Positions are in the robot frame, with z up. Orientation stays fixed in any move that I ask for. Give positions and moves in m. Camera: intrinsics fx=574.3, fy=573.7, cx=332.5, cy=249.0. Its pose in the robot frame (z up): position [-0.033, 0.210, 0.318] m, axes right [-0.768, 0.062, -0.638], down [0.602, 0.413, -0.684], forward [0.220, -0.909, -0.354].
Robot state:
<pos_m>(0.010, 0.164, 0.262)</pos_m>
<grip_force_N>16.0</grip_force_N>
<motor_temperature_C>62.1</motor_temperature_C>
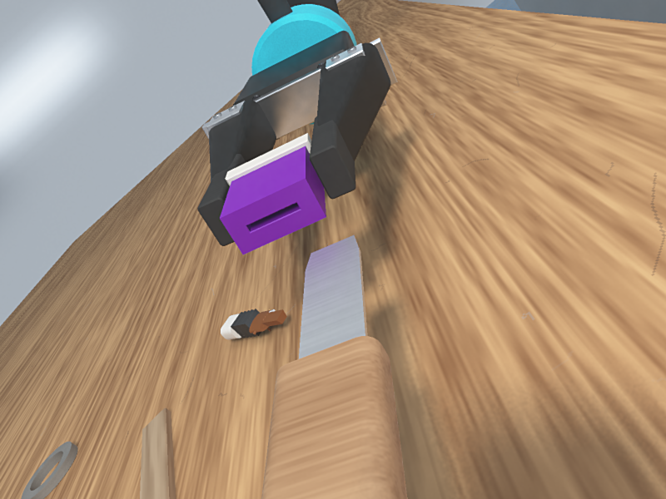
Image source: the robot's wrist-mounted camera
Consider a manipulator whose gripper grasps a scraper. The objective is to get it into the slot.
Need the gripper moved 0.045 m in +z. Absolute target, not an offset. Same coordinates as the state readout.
(0.010, 0.164, 0.307)
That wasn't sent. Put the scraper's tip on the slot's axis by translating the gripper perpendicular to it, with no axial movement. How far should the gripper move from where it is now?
(0.011, 0.000, 0.012)
